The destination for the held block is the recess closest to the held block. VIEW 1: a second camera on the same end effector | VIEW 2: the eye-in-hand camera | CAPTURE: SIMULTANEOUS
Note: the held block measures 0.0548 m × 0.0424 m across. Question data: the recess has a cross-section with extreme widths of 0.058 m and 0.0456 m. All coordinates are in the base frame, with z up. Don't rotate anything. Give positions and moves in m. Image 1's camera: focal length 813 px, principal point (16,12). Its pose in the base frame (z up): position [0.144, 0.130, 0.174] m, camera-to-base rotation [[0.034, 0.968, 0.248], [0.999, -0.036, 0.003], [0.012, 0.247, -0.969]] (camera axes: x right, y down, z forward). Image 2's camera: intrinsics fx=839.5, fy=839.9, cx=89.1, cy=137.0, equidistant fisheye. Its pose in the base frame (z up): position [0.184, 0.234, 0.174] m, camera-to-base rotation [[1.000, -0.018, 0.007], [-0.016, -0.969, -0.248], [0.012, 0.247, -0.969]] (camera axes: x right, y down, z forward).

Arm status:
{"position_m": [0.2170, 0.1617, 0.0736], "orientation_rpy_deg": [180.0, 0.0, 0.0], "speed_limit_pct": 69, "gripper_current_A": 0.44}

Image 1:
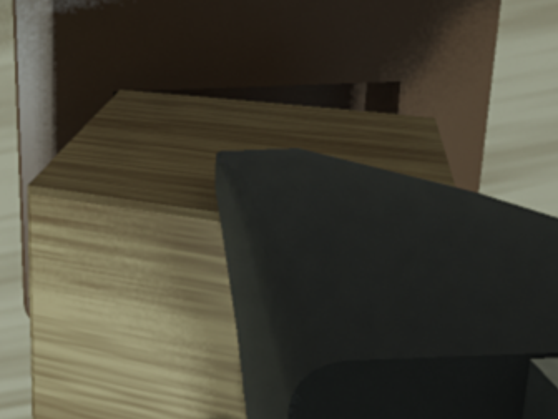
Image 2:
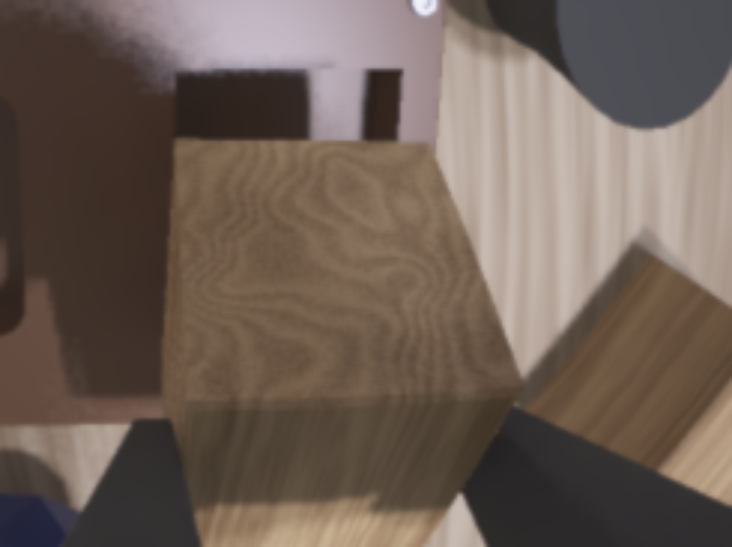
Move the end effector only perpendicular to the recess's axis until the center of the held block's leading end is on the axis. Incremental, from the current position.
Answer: [0.0040, 0.0029, 0.0000]
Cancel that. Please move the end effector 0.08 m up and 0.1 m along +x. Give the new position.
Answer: [0.3170, 0.1617, 0.1536]
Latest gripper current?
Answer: 0.44 A
